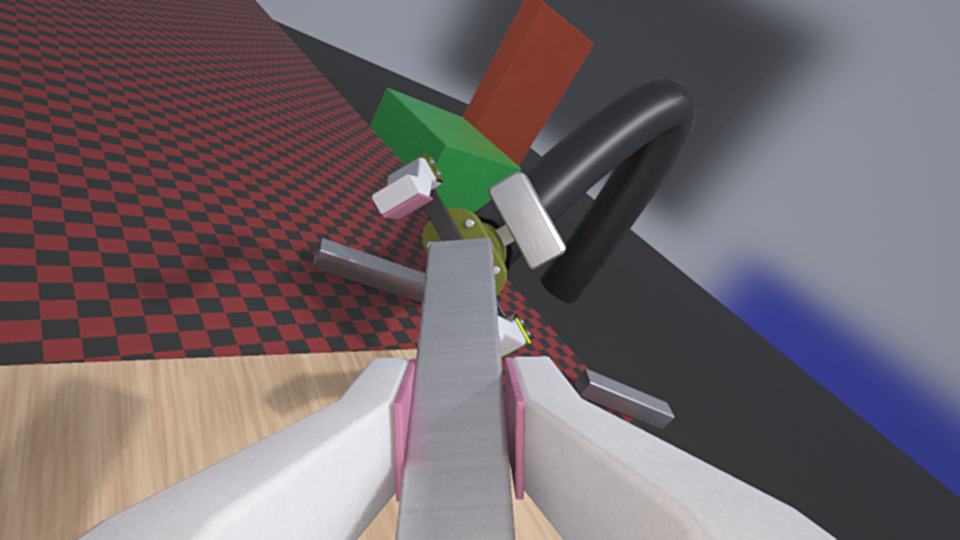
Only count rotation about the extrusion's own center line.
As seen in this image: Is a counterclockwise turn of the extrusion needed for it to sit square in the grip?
no
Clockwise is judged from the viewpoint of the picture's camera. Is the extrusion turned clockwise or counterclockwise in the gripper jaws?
counterclockwise
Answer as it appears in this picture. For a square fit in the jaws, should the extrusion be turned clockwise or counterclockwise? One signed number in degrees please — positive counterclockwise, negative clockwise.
-5.1
